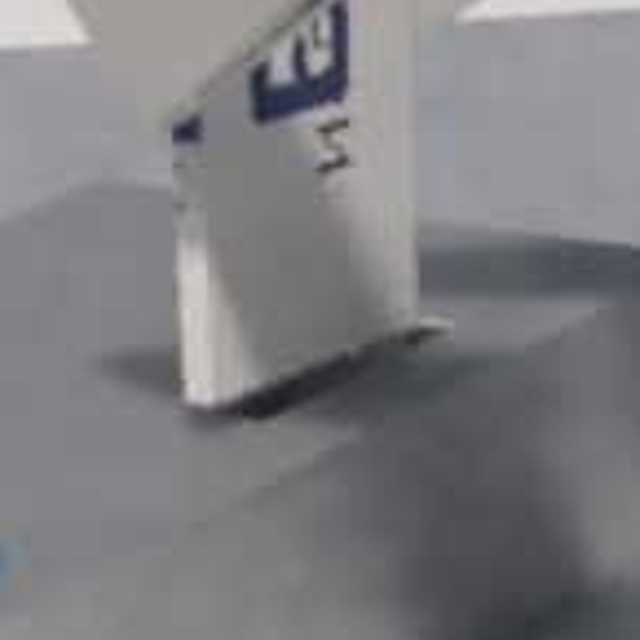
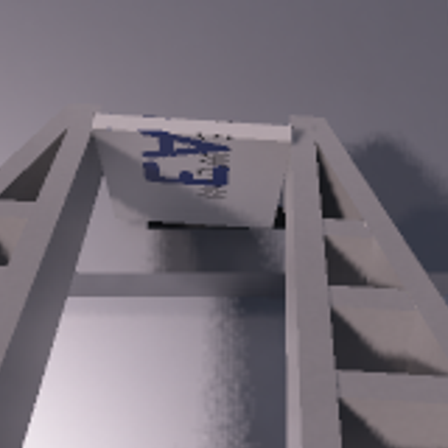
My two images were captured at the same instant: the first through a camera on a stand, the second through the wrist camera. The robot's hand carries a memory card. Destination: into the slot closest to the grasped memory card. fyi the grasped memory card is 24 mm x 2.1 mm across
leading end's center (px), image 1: (304, 364)
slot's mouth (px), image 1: (338, 367)
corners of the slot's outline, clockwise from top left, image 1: (216, 412), (409, 318), (454, 324), (263, 420)
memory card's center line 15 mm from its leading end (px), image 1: (296, 126)
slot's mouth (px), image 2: (230, 217)
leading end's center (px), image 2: (194, 217)
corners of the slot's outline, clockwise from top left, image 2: (149, 206), (311, 206), (312, 228), (148, 227)
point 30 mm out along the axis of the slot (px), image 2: (230, 149)
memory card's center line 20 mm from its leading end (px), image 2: (193, 166)
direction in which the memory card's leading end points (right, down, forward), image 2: [-0.03, 0.39, 0.92]
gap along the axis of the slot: 2 mm
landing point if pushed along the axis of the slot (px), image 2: (194, 220)
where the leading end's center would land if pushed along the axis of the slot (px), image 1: (304, 389)

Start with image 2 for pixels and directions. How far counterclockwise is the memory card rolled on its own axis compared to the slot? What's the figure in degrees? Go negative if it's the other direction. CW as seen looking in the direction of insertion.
-3

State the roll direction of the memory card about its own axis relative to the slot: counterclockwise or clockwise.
clockwise

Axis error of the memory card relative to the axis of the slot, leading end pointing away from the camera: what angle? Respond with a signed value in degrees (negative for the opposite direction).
-4

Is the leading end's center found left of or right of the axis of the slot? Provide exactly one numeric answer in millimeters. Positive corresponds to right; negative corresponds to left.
-6

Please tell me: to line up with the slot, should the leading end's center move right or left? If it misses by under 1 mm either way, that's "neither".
right

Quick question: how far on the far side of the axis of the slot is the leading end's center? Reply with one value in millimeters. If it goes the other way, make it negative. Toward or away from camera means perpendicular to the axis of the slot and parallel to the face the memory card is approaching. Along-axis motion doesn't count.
0
